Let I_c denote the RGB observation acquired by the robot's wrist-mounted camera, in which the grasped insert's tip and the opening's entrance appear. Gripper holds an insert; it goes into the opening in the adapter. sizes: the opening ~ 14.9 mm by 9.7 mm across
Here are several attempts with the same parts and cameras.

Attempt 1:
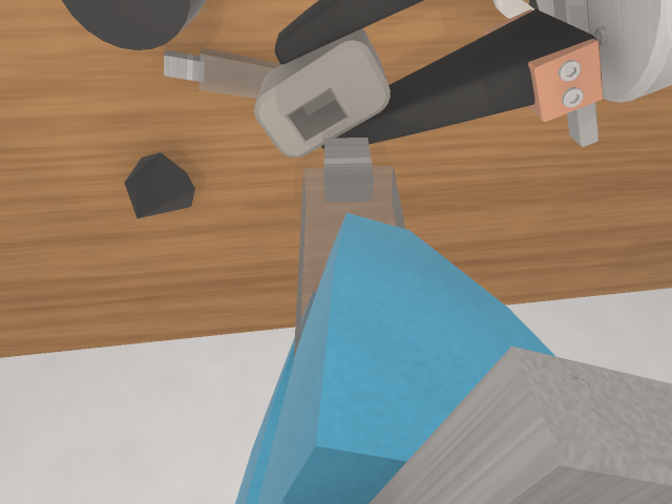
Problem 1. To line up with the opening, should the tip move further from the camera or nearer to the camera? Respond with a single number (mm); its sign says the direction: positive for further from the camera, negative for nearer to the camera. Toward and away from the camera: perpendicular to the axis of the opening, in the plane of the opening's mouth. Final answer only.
-9.4
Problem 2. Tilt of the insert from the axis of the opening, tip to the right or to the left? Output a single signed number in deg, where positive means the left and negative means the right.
0.0
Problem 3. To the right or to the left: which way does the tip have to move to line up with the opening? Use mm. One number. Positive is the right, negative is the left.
-8.8
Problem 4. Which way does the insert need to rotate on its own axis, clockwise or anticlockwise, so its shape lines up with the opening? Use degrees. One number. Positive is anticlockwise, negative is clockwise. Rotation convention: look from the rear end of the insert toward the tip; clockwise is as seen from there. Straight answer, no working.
+29.9
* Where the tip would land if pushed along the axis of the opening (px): [345, 145]

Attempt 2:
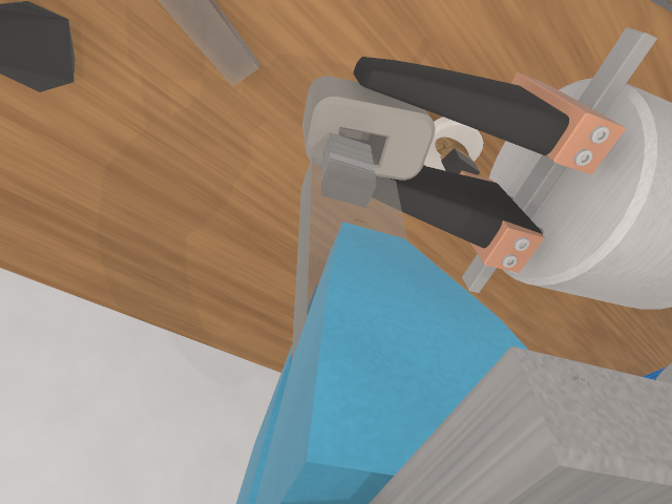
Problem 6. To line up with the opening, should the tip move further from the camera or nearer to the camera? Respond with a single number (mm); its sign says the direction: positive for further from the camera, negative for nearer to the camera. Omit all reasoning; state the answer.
+1.7
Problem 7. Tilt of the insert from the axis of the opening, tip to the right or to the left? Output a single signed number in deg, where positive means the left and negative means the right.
-6.2
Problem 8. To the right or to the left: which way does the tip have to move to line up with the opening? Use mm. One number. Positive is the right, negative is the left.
+4.4
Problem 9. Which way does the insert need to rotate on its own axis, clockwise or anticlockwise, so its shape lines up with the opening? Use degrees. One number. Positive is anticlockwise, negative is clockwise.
+5.7
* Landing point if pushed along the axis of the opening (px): [345, 148]

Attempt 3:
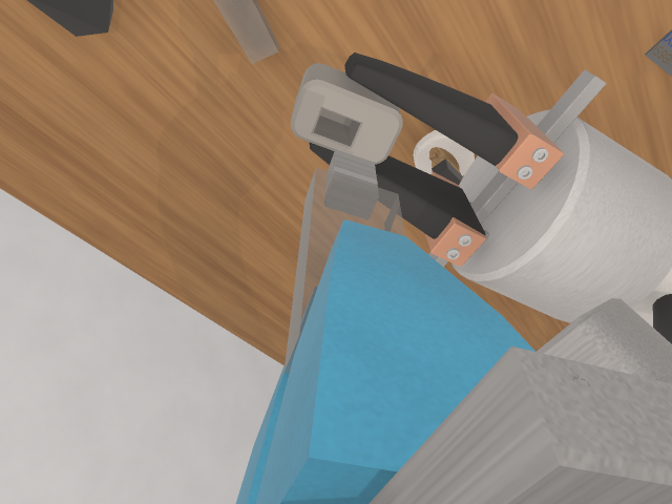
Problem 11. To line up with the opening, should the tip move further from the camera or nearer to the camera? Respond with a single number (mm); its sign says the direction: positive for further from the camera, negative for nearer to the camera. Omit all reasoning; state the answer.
-1.9
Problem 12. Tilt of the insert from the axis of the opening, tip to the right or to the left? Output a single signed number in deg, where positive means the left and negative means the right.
-0.8
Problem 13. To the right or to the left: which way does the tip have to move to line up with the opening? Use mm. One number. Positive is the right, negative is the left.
-4.4
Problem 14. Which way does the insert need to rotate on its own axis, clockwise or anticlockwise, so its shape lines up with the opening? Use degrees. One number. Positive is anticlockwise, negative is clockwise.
-2.6
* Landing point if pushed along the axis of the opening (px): [348, 133]

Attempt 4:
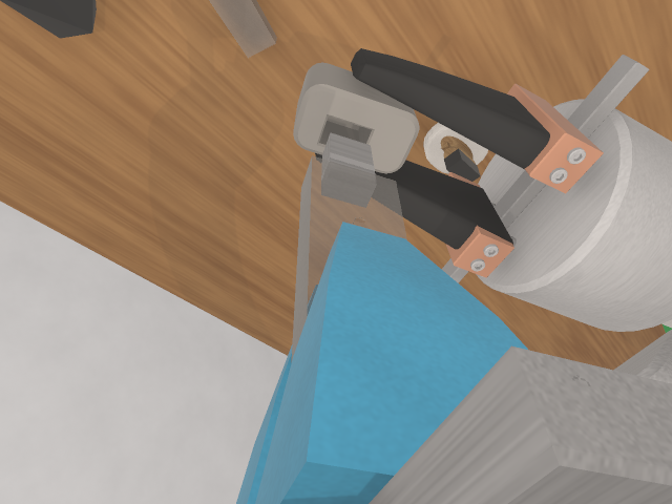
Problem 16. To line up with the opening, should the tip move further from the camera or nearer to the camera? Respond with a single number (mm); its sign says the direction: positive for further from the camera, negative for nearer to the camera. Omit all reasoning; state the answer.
0.0
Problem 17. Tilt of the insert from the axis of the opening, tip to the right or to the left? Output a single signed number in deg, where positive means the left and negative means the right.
0.0
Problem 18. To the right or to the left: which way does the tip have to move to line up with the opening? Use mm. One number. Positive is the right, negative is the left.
0.0
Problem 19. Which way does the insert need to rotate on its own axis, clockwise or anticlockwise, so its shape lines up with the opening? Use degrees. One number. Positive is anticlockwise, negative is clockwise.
0.0
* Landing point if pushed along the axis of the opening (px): [345, 137]

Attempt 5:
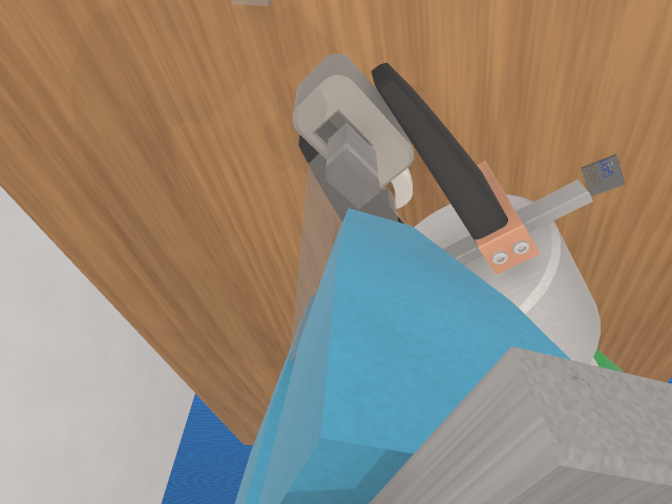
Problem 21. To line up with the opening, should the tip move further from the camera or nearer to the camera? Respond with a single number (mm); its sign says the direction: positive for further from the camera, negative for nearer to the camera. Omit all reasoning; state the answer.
-1.0
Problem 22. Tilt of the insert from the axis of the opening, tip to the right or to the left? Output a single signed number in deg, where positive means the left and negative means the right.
-1.8
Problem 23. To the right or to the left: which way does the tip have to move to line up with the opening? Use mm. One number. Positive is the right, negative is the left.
-2.7
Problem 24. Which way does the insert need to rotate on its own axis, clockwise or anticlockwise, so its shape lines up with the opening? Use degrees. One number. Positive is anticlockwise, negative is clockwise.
-1.0
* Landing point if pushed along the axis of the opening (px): [351, 141]
